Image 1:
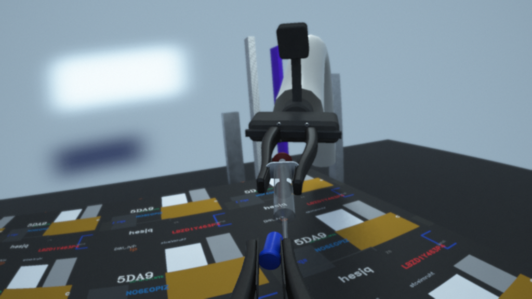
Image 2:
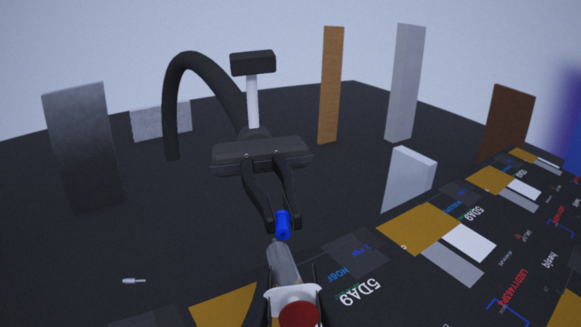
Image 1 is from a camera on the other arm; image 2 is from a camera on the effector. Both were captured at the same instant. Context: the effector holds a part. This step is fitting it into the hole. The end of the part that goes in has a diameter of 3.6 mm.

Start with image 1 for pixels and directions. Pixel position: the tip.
[285, 239]
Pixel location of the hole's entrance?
[274, 238]
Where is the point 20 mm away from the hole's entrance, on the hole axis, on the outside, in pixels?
[278, 223]
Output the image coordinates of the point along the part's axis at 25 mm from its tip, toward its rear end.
[284, 214]
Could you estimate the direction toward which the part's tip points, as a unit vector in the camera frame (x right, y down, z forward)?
[-0.02, 0.50, -0.87]
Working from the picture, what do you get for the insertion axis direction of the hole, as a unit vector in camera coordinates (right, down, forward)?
[-0.16, 0.28, -0.95]
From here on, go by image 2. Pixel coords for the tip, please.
[274, 239]
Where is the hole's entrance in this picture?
[282, 234]
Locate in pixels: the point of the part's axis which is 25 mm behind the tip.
[278, 253]
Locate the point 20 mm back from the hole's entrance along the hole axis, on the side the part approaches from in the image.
[283, 251]
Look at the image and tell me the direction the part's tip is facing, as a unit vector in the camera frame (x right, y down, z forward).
[-0.16, -0.14, 0.98]
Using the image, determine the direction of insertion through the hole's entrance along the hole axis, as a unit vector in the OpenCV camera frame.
[-0.05, -0.38, 0.92]
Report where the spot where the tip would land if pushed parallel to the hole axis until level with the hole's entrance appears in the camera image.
[274, 237]
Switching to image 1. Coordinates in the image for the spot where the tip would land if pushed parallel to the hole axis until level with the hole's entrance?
[284, 241]
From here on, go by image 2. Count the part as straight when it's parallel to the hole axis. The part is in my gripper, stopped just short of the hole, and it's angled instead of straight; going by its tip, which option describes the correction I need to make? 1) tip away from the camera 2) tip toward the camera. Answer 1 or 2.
2
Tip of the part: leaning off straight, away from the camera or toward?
Away
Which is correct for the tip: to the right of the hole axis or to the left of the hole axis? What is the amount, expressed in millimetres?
7 mm left
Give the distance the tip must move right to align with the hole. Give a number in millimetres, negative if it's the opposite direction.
7
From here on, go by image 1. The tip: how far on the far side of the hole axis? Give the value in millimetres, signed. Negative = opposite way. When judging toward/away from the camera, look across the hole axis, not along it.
1
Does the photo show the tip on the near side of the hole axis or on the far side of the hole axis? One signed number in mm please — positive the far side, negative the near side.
1
